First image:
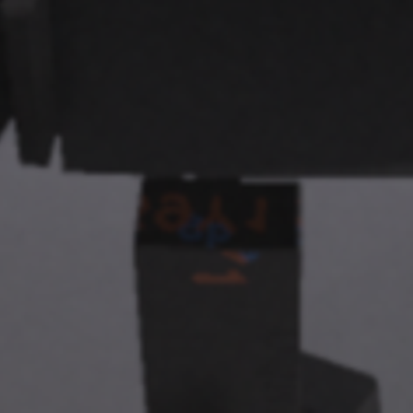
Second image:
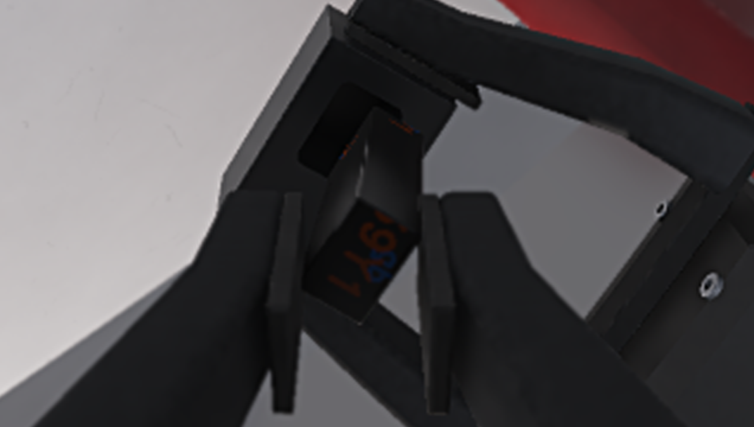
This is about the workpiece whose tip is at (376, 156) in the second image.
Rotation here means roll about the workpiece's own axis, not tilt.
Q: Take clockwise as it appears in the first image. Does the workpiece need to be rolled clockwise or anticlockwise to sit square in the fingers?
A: Clockwise

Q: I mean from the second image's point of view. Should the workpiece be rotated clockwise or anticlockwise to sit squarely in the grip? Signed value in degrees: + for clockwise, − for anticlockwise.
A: -32

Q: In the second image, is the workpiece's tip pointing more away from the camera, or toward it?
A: Away

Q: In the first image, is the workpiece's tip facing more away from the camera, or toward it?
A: Toward
